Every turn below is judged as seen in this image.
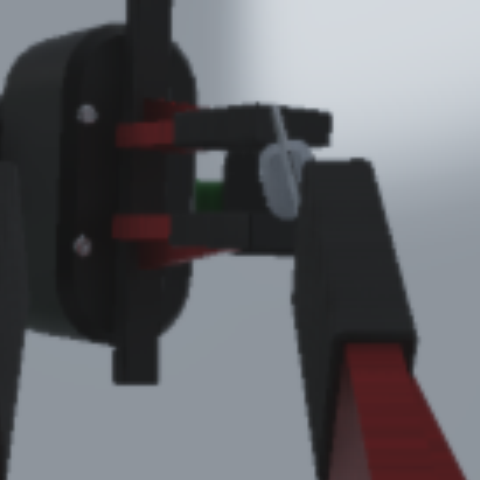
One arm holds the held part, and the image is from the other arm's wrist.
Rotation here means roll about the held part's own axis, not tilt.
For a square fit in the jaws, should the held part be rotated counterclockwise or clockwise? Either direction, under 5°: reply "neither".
Clockwise
